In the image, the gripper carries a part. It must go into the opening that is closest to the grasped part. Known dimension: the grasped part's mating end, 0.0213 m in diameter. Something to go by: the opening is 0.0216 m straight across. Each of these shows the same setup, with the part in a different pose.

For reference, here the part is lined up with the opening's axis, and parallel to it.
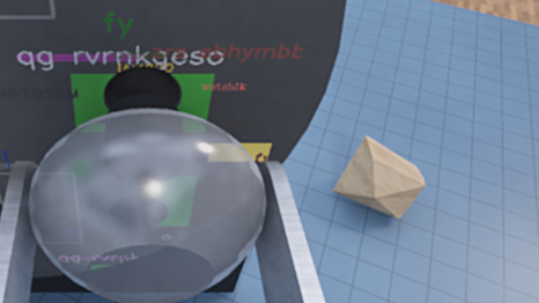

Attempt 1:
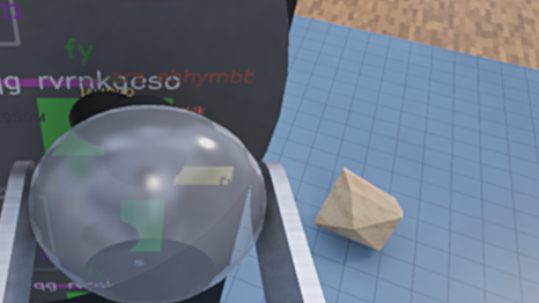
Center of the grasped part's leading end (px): (143, 122)

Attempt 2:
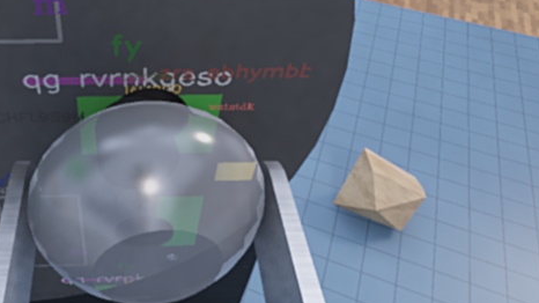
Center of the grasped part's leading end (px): (132, 125)

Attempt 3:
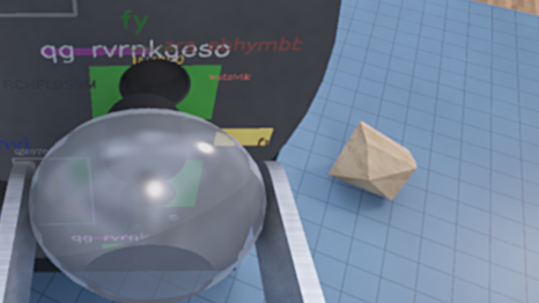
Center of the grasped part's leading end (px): (143, 119)

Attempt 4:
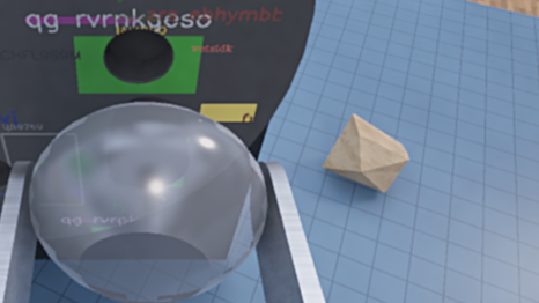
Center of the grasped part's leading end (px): (149, 124)
